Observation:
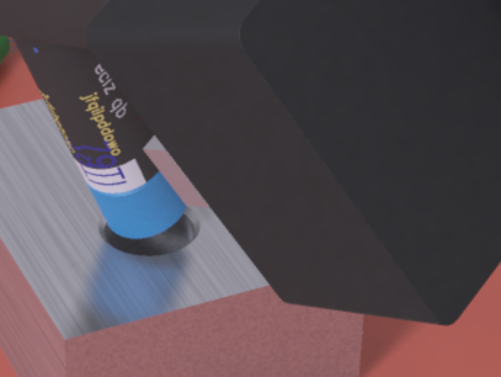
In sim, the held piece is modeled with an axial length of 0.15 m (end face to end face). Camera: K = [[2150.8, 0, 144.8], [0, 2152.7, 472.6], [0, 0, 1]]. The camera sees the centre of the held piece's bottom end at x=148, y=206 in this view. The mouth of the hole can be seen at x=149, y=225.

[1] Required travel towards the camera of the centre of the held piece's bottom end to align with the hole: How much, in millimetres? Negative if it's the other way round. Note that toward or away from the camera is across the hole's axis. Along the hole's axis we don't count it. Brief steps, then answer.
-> Lower end at x=148, y=206, hole at x=149, y=225
Gap along the axis ≈ 4.5 mm
Pushed straight in, it lands at x=148, y=225
Its miss has a component of 0.5 px away from the camera
Scale that way ≈ 2.91 px/mm
Offset = 0.5 / 2.91 = 0.2 mm
Answer: +0.2
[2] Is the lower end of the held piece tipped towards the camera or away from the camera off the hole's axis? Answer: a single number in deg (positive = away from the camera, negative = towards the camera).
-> +13
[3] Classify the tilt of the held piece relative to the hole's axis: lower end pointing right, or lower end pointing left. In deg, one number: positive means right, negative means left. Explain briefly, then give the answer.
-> Lower end at x=148, y=206
30 mm back along its center line: x=99, y=105
If it were straight, that would be at x=147, y=77
The difference has a component of 47.7 px left
At about 5.25 px/mm, that's 47.7 / 5.25 = 9.1 mm
Its back end leans asin(9.1 / 30) = 18° that way, so its lower end points right
Answer: +18
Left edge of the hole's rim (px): x=104, y=225
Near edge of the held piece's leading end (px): x=151, y=235
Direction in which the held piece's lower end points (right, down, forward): [0.31, 0.54, 0.78]
